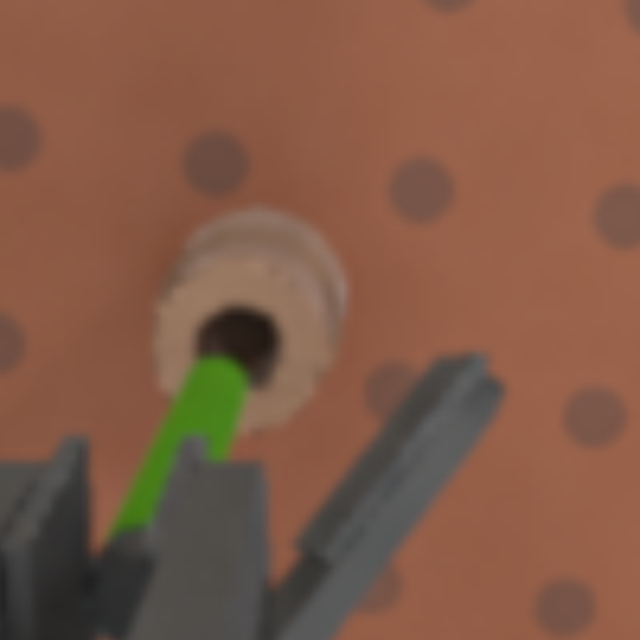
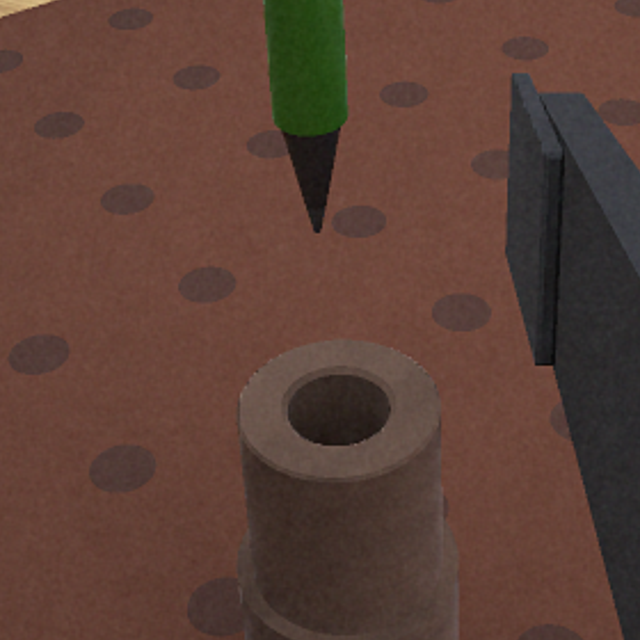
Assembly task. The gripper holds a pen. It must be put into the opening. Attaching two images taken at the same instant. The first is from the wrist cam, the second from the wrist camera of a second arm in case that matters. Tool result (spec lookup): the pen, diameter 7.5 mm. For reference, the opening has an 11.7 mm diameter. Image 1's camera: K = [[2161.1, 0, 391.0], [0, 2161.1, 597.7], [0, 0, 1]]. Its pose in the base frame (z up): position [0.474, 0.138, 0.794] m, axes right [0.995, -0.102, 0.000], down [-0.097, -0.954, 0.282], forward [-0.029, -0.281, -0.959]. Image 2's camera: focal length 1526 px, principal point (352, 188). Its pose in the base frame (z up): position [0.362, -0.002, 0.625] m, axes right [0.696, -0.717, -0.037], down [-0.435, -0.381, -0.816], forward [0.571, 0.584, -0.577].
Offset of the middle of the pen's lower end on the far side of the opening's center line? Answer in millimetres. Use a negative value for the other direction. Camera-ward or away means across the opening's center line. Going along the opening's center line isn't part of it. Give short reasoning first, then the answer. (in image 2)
Leading end at (317, 231), opening at (338, 404)
Gap along the axis ≈ 23.3 mm
Pushed straight in, it lands at (327, 395)
Its miss has a component of 9.6 px away from the camera
Scale that way ≈ 6.11 px/mm
Offset = 9.6 / 6.11 = 1.6 mm
Answer: 1.6

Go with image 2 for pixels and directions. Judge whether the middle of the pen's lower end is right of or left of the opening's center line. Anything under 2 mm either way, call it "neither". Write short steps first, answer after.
Leading end at (317, 231), opening at (338, 404)
Gap along the axis ≈ 23.3 mm
Pushed straight in, it lands at (327, 395)
Its miss has a component of 10.1 px left
Scale that way ≈ 8.86 px/mm
Offset = 10.1 / 8.86 = 1.1 mm
Answer: neither

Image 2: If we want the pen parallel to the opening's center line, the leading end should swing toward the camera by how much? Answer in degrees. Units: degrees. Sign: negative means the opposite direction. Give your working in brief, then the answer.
Leading end at (317, 231)
20 mm back along its center line: (307, 66)
If it were straight, that would be at (307, 66)
The difference has a component of 0.0 px toward the camera
At about 5.26 px/mm, that's 0.0 / 5.26 = 0.0 mm
Its rear end leans asin(0.0 / 20) = 0° that way
Answer: 0
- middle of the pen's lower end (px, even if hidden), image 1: (224, 366)
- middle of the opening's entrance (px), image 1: (237, 349)
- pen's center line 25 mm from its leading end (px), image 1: (208, 406)
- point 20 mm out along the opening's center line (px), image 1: (226, 377)
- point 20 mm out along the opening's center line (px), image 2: (330, 264)
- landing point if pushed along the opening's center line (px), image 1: (237, 335)
